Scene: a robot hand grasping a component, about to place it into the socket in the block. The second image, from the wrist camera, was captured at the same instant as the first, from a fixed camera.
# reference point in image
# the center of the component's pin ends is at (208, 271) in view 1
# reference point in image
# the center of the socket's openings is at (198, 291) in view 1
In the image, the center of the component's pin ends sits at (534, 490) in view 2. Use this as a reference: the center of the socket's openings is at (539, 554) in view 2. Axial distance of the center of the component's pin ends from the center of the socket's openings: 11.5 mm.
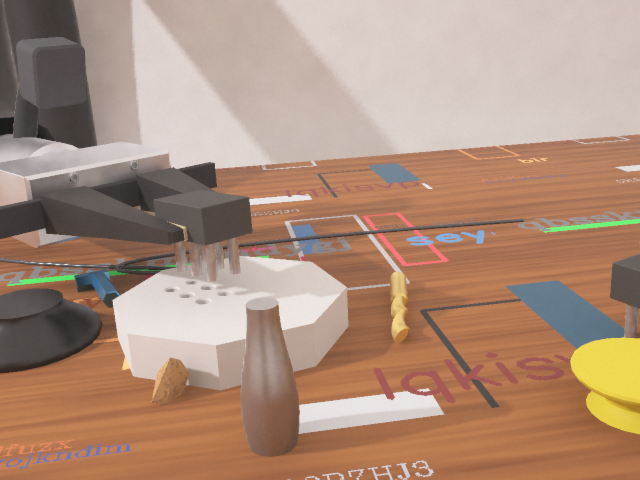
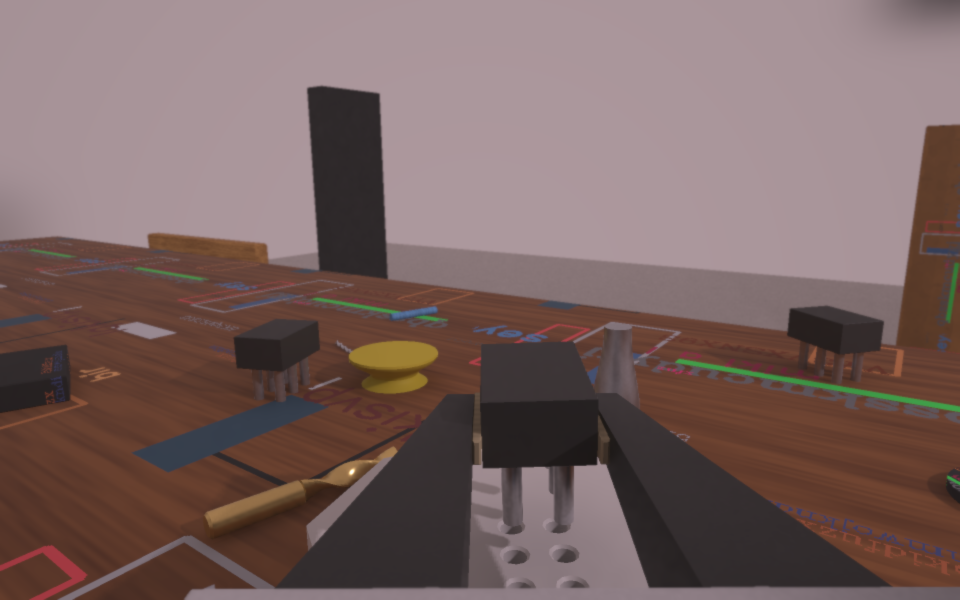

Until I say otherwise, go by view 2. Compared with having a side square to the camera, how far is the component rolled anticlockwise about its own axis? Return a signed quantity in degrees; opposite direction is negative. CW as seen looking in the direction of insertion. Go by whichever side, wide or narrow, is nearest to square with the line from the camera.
3.9
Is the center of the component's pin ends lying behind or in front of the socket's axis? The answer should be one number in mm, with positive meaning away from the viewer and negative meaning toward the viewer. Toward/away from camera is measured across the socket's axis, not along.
9.3
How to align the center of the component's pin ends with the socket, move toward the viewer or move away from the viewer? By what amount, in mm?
9.3 mm toward
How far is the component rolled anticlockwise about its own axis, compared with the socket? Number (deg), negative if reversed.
-2.1
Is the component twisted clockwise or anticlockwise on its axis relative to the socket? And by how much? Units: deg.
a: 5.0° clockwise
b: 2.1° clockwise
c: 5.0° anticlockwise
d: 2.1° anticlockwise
b
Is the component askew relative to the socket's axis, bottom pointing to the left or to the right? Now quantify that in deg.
1.2° right
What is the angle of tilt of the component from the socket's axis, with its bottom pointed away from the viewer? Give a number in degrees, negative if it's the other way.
3.0
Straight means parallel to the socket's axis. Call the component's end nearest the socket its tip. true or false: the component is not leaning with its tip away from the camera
false
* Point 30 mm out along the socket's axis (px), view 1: (191, 228)
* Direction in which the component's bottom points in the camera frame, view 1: [0.07, 0.97, 0.24]
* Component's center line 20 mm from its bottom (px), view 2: (533, 419)
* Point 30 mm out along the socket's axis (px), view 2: (540, 439)
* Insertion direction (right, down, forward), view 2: [0.01, 0.98, 0.21]
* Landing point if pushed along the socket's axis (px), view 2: (534, 531)
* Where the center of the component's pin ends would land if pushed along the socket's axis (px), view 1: (211, 295)
